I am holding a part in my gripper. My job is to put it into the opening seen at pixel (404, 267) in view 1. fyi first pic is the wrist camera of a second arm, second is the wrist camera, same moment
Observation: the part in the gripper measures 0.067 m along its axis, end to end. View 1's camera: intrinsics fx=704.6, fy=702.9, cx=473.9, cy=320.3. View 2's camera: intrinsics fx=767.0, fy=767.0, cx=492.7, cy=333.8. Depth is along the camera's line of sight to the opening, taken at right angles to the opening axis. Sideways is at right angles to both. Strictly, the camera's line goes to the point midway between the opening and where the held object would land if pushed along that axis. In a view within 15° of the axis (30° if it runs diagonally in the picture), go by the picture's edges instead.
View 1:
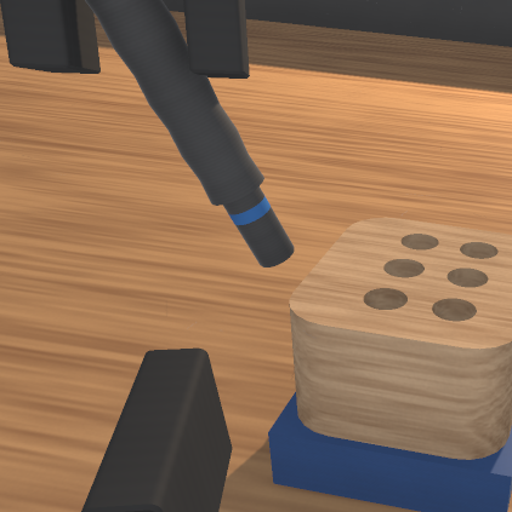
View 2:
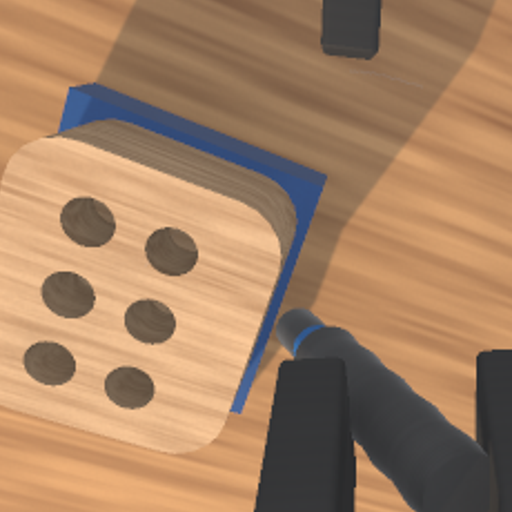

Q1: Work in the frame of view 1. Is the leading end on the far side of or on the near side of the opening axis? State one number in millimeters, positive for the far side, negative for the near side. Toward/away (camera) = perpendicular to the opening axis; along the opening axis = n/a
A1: -0.5
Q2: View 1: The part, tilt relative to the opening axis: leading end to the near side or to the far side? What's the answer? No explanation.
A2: far side
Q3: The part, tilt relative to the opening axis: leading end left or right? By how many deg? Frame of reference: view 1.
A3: right, 24°
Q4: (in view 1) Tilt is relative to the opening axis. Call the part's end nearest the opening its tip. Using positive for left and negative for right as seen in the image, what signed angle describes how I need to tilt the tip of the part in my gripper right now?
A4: 24°
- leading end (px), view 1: (277, 256)
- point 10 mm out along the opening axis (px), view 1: (404, 228)
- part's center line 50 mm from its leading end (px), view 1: (146, 36)
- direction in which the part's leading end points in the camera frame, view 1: [0.32, 0.76, 0.57]
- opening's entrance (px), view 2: (150, 321)
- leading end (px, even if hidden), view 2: (296, 328)
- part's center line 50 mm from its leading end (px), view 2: (404, 435)
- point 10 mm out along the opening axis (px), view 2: (134, 341)
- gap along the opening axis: 3.5 mm
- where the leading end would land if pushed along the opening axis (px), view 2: (298, 321)
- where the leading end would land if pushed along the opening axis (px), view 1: (278, 270)
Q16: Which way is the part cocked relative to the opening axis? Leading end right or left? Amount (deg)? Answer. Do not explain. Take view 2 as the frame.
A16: left, 20°
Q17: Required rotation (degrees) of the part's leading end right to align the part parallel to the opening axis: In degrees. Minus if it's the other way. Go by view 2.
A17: 20
